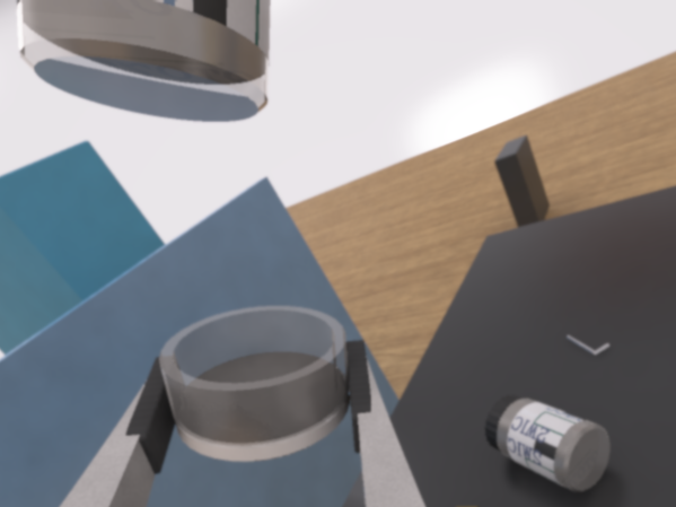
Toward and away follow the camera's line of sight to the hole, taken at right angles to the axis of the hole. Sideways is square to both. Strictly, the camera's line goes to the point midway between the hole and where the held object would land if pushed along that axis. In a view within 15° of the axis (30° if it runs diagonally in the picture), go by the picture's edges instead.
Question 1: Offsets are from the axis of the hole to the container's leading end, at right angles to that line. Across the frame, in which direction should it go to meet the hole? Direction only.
right

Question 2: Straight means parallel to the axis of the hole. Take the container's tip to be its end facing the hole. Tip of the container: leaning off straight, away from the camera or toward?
Toward

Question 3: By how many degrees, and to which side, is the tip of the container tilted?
10° to the left

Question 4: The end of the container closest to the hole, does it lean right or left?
It leans left.

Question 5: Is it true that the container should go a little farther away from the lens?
Yes
